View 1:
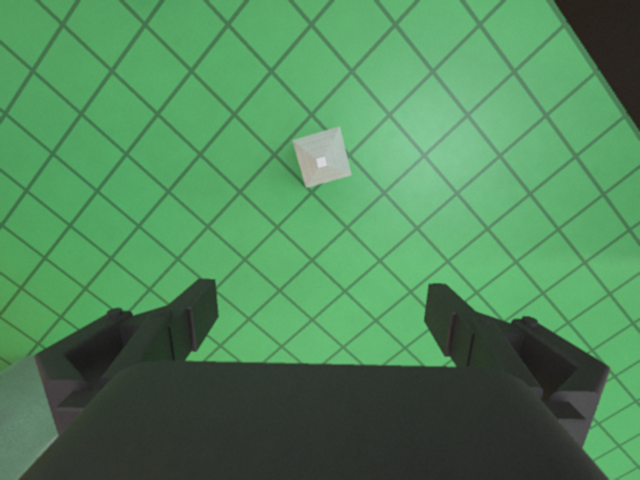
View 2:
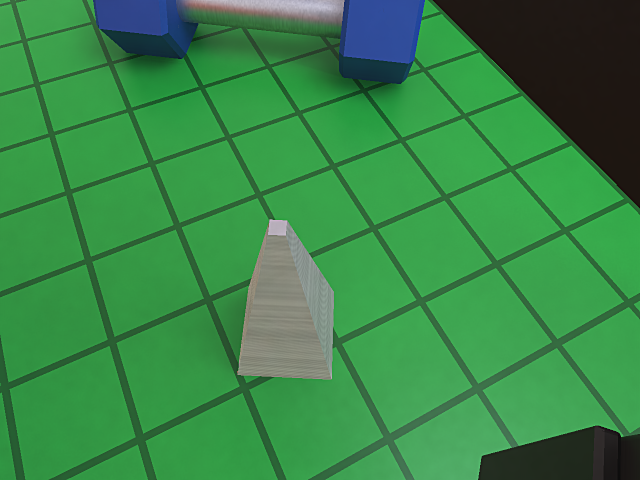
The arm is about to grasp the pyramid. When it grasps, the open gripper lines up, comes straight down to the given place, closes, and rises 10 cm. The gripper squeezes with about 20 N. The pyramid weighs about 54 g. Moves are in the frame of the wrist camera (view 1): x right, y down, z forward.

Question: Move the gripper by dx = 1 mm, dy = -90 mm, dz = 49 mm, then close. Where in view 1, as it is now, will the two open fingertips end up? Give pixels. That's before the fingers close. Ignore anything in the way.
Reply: (245, 139) and (399, 141)

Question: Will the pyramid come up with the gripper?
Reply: Yes.

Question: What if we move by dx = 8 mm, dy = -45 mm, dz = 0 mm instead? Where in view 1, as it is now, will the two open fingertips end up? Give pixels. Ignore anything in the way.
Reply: (234, 201) and (442, 204)

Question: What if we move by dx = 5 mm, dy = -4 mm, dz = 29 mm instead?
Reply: (244, 280) and (416, 283)
